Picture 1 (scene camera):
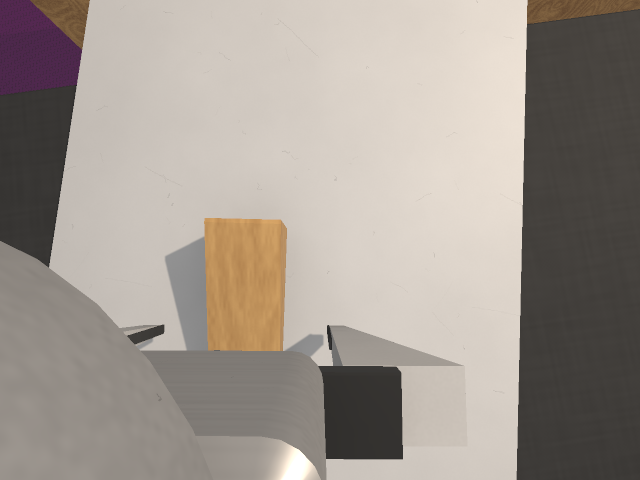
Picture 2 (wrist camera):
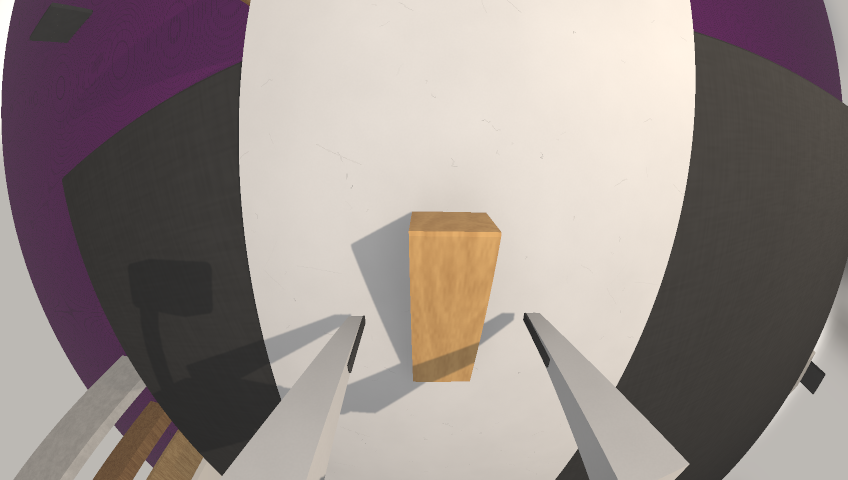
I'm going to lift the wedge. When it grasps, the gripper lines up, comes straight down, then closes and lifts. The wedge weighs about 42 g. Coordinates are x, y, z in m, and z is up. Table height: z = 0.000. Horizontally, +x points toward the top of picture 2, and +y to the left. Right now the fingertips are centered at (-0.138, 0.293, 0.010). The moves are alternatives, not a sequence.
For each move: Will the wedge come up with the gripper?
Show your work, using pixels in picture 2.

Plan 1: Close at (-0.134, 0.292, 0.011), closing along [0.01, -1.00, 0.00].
Open fingertips: (365, 311) and (525, 308)
Their height above the table: 0.011 m
Way in: clear.
The fingers overlap it by 0.009 m from their tips.
Width at the pads: 0.035 m
Once gripped, the pads press on it head-on.
Weight: about 42 g
Center of mass: (447, 294), 0.011 m horizontally from the middle of where it's gripped
The pads can hold that.
Answer: Yes.

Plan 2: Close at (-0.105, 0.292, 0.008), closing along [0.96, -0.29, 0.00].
Open fingertips: (423, 327) and (477, 175)
Their height above the table: 0.008 m
Way in: a finger hits the wedge at (419, 335).
Answer: No.
